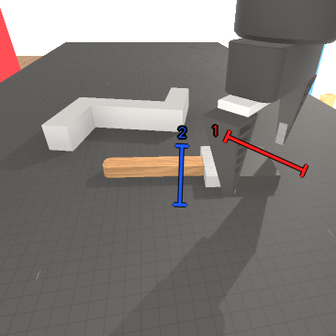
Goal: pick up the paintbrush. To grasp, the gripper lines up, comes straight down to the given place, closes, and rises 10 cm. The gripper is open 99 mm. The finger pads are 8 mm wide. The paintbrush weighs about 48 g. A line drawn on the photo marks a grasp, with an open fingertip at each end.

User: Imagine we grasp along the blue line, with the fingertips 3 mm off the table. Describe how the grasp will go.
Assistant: It's held firmly, and lifts cleanly.
